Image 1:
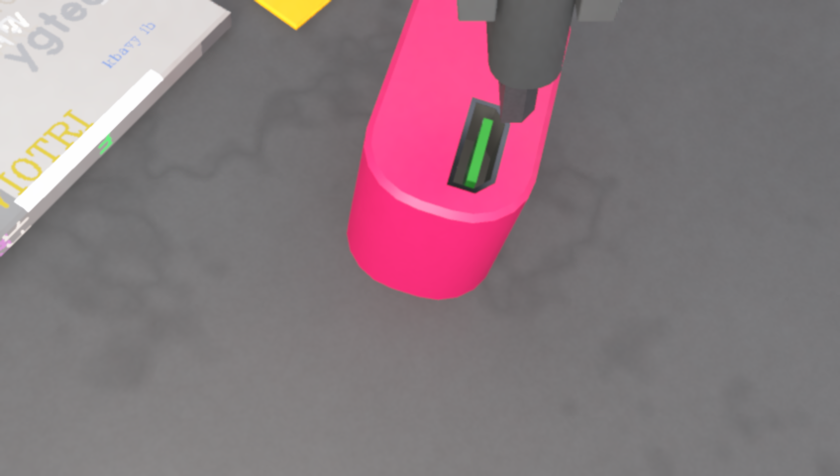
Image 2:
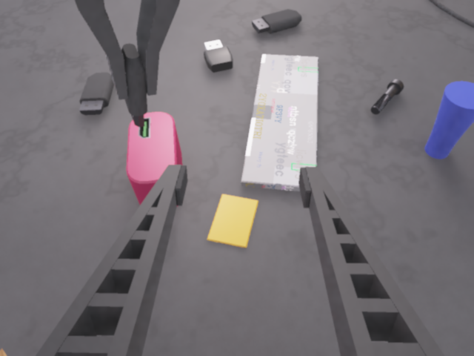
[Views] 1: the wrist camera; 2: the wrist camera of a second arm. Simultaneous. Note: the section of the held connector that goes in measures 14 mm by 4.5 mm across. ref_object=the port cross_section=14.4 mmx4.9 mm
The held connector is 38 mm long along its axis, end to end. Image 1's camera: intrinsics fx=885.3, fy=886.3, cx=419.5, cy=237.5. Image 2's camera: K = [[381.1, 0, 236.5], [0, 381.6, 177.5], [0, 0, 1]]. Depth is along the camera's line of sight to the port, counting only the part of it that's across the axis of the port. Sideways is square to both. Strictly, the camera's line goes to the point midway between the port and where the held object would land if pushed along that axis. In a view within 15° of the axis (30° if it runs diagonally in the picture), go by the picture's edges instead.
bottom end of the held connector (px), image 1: (515, 81)
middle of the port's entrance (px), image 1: (481, 146)
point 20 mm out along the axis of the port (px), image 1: (518, 53)
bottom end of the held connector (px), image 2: (136, 118)
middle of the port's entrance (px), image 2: (144, 128)
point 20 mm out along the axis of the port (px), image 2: (135, 98)
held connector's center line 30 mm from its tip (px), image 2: (132, 67)
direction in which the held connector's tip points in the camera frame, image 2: [-0.13, 0.64, 0.76]
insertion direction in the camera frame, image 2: [0.04, 0.62, 0.79]
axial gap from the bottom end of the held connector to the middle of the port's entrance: 10.7 mm
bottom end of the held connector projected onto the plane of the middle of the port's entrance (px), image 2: (141, 133)
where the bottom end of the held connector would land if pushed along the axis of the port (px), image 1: (495, 128)
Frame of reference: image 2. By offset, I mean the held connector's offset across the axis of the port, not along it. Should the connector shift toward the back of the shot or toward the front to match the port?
Toward the back
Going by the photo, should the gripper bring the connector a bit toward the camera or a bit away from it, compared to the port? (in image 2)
A bit away from the camera, 3.4 mm.
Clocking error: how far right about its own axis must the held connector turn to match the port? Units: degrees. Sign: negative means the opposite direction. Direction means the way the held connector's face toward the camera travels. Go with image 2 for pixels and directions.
-15
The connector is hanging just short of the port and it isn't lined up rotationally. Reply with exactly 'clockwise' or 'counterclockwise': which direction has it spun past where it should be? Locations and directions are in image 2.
counterclockwise
